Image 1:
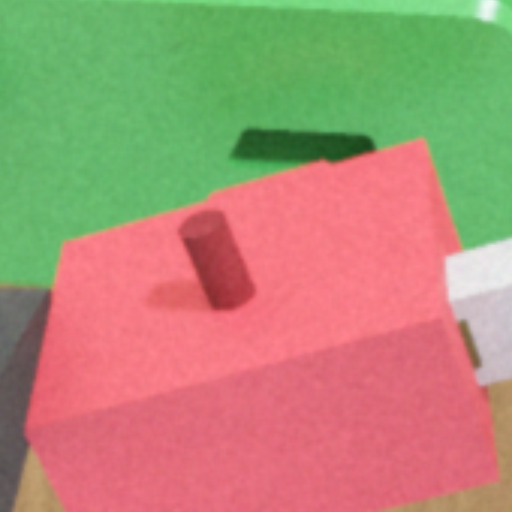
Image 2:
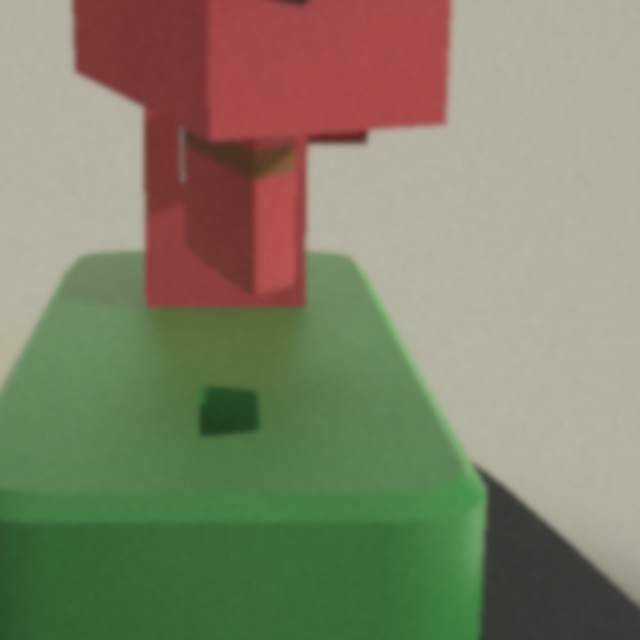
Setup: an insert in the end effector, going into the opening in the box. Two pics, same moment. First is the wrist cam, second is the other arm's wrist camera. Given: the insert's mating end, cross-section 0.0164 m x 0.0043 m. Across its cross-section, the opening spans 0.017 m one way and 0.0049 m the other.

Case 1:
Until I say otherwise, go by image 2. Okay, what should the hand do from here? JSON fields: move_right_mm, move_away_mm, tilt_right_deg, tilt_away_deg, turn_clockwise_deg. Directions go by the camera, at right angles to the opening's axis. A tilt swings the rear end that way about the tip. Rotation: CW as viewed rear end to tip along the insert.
{"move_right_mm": -0.9, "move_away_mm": -2.3, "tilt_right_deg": 0, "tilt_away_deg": 5, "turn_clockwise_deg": 19}
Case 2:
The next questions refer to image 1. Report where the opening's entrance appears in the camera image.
(306, 151)
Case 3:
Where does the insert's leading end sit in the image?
(273, 193)
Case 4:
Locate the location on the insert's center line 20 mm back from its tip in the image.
(269, 303)
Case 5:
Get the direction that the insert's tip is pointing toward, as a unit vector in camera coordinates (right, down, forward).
[0.02, -0.55, 0.83]
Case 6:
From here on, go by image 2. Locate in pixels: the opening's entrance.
(228, 409)
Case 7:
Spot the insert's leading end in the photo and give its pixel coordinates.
(240, 269)
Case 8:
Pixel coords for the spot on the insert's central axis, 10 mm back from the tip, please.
(240, 143)
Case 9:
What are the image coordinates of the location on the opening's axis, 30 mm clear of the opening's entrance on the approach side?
(229, 20)
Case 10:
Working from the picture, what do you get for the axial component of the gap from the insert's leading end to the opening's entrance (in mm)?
10.9
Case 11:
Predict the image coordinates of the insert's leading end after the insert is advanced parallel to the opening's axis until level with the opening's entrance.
(240, 402)
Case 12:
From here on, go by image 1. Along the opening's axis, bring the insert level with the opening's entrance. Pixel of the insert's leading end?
(285, 142)
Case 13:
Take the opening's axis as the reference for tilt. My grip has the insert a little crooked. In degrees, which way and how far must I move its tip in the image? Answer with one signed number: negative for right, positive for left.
-5.4°
